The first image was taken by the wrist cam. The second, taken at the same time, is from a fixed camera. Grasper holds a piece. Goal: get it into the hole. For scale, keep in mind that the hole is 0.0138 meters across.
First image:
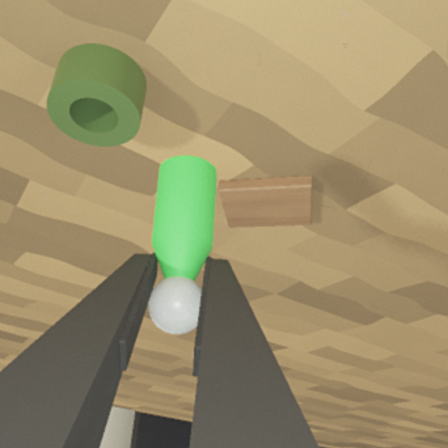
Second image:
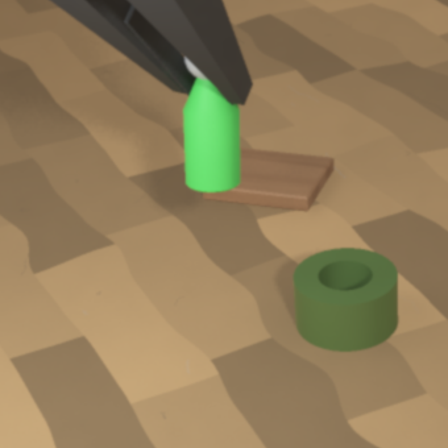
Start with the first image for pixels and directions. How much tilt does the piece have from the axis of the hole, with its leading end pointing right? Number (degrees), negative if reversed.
-3
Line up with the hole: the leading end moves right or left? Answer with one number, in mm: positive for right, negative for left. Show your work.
Leading end at (188, 169), hole at (93, 115)
Gap along the axis ≈ 25.9 mm
Pushed straight in, it lands at (197, 89)
Its miss has a component of 96.9 px right
Scale that way ≈ 3.74 px/mm
Offset = 96.9 / 3.74 = 25.9 mm
Final answer: -25.9
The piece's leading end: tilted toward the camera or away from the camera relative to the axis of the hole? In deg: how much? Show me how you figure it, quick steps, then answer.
Leading end at (188, 169)
30 mm back along its center line: (178, 293)
If it were straight, that would be at (175, 286)
The difference has a component of 7.6 px away from the camera
At about 2.03 px/mm, that's 7.6 / 2.03 = 3.7 mm
Its back end leans asin(3.7 / 30) = 7° that way, so its leading end points toward the camera
Final answer: toward, 7 degrees
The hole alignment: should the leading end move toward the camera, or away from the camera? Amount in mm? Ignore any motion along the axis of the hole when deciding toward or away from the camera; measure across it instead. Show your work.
The first image: leading end at (188, 169), hole at (93, 115)
The second image: leading end at (213, 183), hole at (345, 275)
Let g be the gap along the axis, d the offset away from the first image's camera, and s the offset to the right in the first image
s ≈ 25.9 mm
In the first image it looks 5.5 mm out along the axis: 0.75 g + 0.65 d - 0.08 s = 5.5
In the second image it looks -31.6 mm across the axis (right is positive): 0.67 d - 0.75 s = -31.6
Solving: g = 25.8 mm, d = -18.2 mm
Final answer: away, 18.2 mm
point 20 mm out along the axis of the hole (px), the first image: (79, 172)
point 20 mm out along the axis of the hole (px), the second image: (342, 206)
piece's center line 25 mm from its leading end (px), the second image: (210, 85)
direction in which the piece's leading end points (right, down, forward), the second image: [-0.01, 0.93, 0.37]
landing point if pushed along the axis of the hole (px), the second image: (221, 272)
